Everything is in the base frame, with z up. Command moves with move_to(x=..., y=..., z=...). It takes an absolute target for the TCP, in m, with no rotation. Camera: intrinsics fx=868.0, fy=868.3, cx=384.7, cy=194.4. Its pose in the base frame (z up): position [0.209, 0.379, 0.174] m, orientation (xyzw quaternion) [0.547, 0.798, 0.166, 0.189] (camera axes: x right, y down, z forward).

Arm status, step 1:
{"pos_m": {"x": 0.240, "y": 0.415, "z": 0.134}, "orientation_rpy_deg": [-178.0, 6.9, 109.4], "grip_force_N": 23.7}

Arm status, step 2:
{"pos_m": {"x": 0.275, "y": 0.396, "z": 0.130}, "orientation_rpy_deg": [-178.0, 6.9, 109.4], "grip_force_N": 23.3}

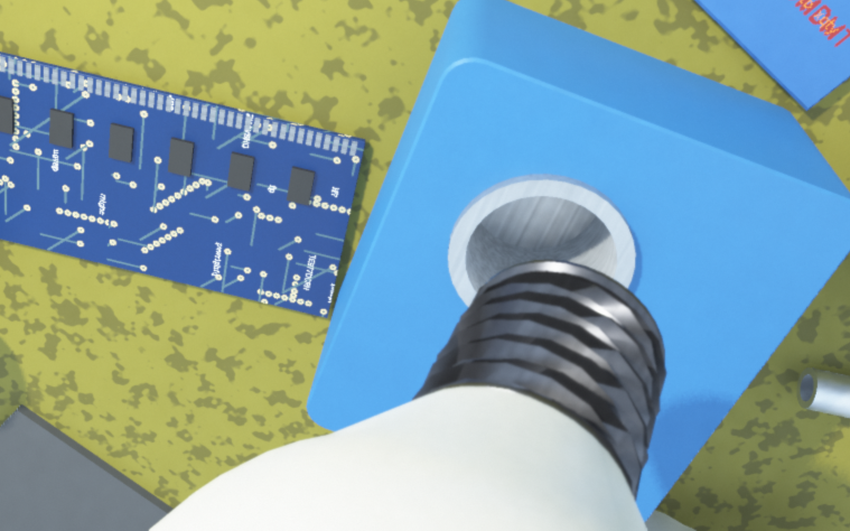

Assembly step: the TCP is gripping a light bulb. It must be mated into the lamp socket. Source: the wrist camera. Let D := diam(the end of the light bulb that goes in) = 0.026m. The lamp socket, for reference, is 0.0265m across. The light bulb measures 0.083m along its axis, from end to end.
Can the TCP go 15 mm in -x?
move_to(x=0.260, y=0.396, z=0.130)

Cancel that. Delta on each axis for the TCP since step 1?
{"x": 0.035, "y": -0.019, "z": -0.004}
